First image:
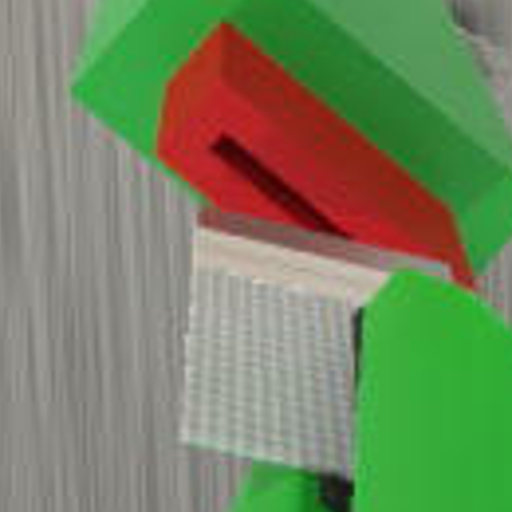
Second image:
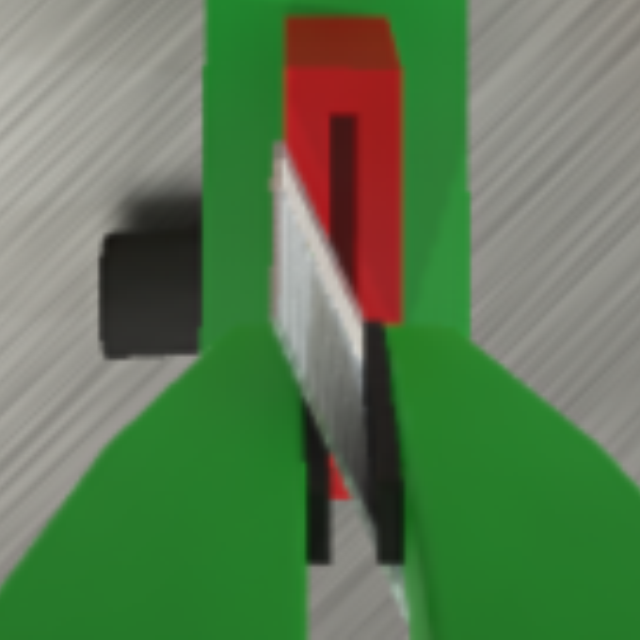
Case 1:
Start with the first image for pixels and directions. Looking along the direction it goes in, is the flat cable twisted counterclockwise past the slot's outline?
Yes.
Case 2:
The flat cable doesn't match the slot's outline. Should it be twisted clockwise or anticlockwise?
clockwise
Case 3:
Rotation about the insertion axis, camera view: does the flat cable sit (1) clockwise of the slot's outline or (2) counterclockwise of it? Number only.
2
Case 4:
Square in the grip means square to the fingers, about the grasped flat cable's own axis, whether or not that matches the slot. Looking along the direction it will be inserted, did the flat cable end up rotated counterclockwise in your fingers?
Yes
